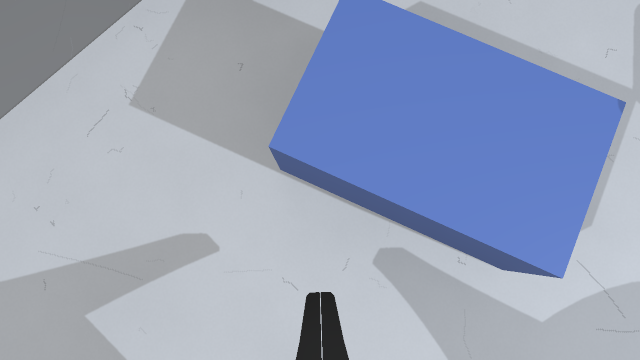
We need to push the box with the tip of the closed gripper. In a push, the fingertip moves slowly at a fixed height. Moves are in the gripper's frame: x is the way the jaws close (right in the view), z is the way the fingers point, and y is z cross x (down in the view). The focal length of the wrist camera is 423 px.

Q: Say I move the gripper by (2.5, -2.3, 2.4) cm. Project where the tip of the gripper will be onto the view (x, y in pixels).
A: (408, 170)

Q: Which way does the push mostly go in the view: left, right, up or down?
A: up

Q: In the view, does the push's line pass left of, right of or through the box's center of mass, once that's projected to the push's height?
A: Through it

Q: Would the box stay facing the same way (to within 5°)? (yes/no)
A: yes

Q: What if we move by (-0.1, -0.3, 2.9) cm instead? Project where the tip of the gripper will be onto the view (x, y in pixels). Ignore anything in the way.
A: (313, 214)

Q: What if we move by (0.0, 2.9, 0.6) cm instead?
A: (321, 336)
